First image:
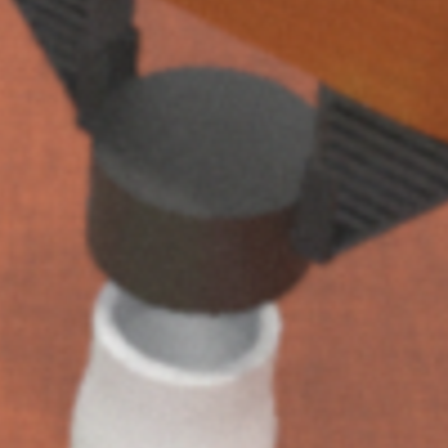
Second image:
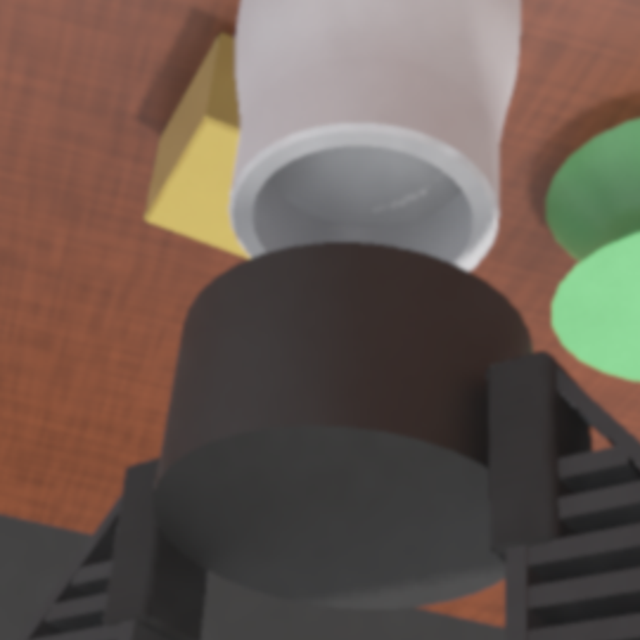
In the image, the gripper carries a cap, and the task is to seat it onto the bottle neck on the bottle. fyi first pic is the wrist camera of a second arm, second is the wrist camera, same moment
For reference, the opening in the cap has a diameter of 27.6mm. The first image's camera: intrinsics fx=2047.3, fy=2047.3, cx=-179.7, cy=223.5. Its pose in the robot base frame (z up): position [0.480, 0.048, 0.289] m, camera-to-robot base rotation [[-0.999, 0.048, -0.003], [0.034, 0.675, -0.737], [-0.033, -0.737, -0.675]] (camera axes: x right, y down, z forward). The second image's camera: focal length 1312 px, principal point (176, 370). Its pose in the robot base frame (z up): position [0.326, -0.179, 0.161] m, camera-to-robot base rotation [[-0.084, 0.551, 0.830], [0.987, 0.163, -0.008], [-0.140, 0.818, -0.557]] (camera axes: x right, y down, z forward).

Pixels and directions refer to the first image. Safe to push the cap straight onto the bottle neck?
Yes. It's lined up and straight, so push it straight on.
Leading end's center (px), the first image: (198, 237)
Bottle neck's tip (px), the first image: (187, 315)
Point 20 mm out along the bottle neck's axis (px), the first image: (199, 215)
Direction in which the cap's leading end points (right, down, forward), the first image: [0.04, 0.74, 0.67]
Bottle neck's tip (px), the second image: (361, 223)
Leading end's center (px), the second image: (354, 352)
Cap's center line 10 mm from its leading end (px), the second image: (346, 443)
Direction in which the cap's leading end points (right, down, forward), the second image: [0.14, -0.82, 0.56]
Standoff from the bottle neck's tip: 16.0 mm
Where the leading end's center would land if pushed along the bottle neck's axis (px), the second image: (364, 223)
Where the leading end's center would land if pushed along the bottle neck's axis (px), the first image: (188, 317)
